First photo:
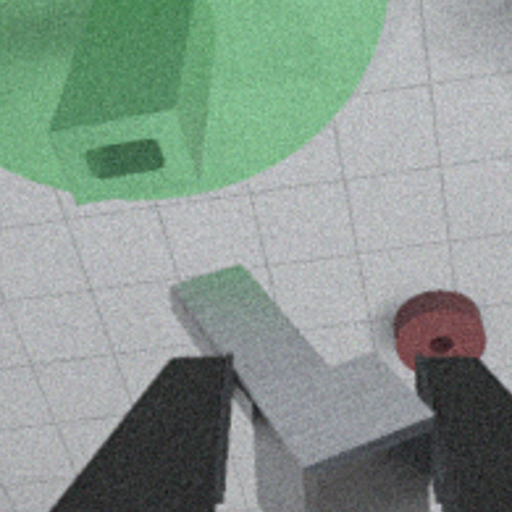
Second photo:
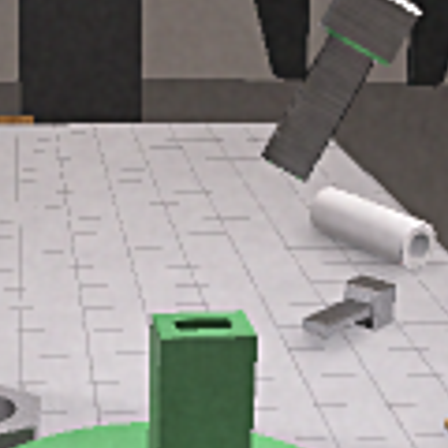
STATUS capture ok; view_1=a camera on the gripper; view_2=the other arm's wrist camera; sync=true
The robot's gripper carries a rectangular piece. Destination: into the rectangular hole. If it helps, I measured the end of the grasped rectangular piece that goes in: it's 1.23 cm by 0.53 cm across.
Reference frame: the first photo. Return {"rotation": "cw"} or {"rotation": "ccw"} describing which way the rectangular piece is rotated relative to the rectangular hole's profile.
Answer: {"rotation": "cw"}

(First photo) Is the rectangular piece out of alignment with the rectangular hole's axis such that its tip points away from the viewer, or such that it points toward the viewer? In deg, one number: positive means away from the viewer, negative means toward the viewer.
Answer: 12

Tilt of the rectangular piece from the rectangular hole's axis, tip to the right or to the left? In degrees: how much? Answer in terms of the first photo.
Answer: Left, 25°

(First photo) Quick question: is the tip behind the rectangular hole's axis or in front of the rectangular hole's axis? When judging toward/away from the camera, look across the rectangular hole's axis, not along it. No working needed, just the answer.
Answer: In front

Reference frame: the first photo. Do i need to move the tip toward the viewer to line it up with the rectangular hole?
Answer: No

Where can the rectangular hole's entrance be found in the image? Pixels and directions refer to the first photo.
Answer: [124, 160]

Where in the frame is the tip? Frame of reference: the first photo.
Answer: [207, 287]

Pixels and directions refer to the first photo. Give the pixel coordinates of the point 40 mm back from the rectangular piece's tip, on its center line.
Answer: [337, 454]

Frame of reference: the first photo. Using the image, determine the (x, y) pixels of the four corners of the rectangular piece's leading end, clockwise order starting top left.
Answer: [168, 284], [243, 261], [244, 290], [170, 313]

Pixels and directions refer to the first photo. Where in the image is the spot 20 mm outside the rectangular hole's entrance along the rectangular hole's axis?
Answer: [109, 227]

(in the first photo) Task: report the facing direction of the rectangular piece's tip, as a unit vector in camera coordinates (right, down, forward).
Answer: [-0.46, -0.39, 0.80]

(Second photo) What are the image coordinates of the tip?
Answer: [283, 168]

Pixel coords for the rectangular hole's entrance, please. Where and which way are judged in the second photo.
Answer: [203, 323]

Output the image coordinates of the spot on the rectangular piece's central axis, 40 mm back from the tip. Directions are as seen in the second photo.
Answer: [365, 23]

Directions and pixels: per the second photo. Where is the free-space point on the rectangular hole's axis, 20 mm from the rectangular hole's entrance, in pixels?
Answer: [205, 245]

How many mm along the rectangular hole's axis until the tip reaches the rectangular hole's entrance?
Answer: 39 mm

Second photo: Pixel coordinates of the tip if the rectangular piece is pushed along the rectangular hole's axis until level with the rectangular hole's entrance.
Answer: [275, 321]

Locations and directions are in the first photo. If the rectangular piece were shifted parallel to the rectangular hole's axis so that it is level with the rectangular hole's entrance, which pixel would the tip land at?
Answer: [220, 145]

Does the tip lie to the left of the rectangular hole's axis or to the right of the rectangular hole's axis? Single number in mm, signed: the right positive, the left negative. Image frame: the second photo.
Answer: 18

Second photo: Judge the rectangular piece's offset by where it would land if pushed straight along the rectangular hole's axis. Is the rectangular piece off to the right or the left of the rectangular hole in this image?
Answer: The right
